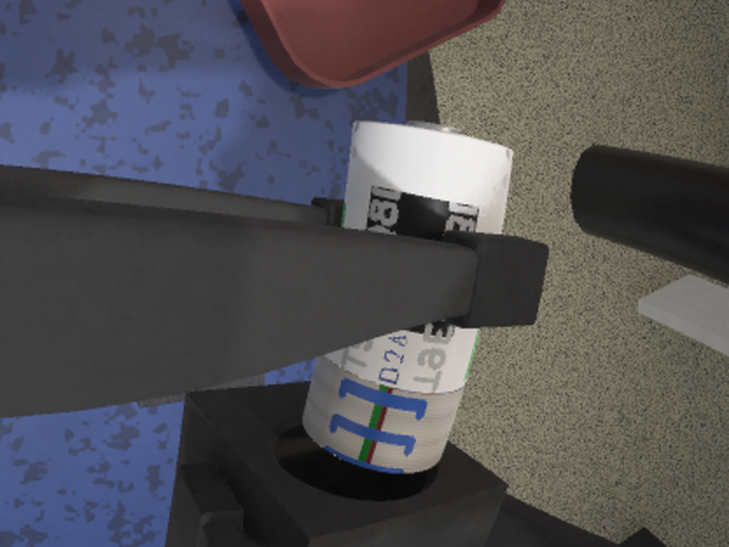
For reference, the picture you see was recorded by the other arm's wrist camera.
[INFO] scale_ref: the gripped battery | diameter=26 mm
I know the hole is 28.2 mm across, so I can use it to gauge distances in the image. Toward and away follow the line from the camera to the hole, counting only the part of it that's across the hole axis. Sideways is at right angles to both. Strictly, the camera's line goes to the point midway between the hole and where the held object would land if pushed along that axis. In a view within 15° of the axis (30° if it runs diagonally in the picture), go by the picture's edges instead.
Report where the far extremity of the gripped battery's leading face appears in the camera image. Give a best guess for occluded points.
(378, 405)
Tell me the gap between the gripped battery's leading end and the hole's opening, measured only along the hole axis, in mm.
3
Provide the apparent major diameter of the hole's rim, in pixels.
157
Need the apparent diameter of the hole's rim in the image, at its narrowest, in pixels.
75
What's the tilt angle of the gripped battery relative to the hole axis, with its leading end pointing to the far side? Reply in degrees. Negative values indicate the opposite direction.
0
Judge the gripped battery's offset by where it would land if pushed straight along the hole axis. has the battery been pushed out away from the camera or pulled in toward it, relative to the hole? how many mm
pushed out away from the camera, 2 mm
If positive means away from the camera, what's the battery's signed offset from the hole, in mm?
+2 mm
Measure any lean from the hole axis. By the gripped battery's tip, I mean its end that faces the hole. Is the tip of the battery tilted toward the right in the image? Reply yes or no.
no
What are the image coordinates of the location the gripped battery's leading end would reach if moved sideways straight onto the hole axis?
(357, 436)
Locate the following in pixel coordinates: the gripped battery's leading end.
(372, 434)
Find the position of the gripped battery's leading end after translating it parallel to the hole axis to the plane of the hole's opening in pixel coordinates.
(368, 448)
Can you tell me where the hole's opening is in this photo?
(354, 450)
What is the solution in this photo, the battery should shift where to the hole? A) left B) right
A
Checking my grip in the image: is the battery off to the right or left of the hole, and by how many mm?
Right, 3 mm
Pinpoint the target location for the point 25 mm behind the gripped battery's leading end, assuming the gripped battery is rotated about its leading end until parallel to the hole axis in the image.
(401, 291)
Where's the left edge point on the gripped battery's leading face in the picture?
(303, 415)
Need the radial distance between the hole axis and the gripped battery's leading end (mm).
3
